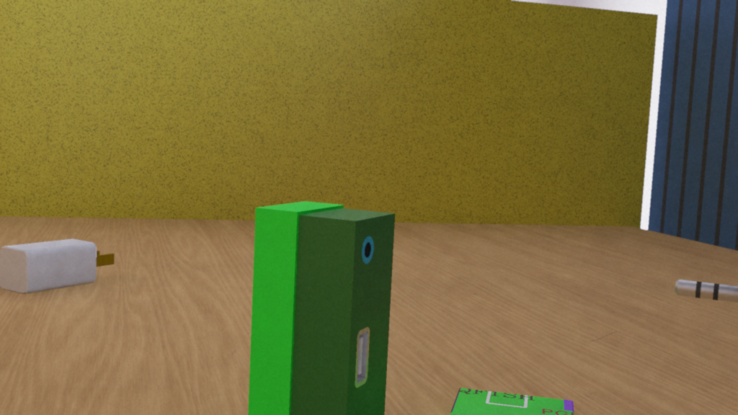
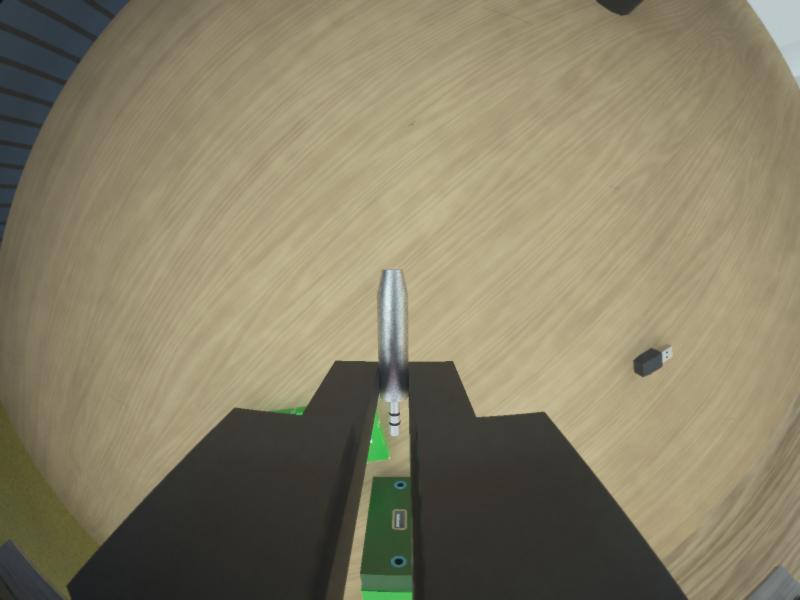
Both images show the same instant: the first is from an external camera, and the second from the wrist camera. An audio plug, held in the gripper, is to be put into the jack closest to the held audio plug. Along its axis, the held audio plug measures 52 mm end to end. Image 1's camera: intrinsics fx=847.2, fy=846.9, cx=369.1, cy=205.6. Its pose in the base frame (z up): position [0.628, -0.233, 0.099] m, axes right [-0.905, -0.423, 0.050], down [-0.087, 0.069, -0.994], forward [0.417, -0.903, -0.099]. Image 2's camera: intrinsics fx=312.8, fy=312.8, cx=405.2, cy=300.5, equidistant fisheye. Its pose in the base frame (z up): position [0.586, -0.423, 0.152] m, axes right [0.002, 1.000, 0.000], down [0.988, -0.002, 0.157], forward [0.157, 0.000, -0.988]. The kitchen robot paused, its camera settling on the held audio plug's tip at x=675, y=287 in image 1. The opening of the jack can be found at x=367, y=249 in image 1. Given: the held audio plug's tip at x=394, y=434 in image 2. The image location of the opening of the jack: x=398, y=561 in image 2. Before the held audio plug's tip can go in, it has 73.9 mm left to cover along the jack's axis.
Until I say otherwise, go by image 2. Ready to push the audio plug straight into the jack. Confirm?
Yes. It's lined up and straight, so push it straight in.
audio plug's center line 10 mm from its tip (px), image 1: x=725, y=292
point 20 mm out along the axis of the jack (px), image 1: x=441, y=258
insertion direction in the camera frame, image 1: [-0.90, -0.09, 0.42]
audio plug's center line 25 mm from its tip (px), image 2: x=393, y=361
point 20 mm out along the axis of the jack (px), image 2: x=398, y=537
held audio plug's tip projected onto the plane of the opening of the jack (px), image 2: x=398, y=561
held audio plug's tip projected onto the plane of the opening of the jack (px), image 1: x=367, y=250
